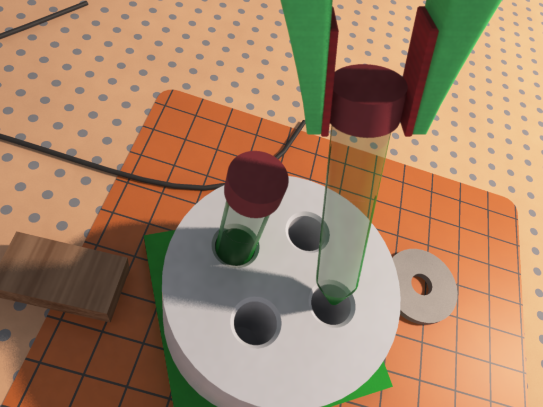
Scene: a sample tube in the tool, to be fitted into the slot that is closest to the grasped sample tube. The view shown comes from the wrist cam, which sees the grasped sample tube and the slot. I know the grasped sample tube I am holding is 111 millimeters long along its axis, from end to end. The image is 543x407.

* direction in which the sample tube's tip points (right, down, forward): [0.00, 0.71, 0.71]
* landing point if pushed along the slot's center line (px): (332, 302)
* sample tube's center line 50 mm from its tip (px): (345, 227)
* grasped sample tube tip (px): (333, 301)
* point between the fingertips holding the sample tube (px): (363, 122)
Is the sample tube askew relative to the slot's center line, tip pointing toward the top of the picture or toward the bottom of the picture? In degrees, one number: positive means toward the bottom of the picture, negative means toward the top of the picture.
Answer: 16
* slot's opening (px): (332, 303)
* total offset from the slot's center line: 0 mm
